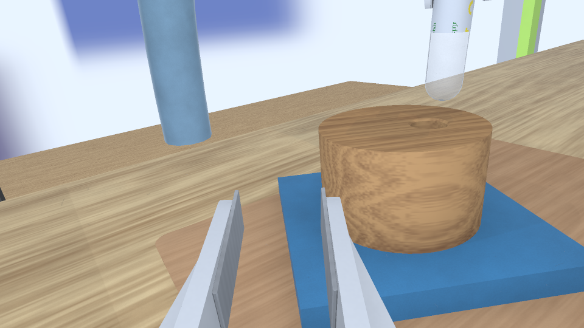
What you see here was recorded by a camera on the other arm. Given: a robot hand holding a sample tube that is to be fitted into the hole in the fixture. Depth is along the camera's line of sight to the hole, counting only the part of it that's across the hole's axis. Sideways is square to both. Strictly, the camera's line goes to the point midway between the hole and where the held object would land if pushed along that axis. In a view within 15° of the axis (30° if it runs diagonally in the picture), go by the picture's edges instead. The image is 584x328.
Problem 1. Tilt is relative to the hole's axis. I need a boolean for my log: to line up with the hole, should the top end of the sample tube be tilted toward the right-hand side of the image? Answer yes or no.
no
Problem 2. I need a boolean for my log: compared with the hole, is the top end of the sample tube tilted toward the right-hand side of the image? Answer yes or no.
yes
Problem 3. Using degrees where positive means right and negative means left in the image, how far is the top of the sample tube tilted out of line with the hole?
3°
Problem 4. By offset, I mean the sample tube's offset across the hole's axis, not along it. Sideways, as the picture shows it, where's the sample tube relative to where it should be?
Too far right
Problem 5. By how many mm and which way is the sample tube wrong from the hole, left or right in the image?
6.7 mm right
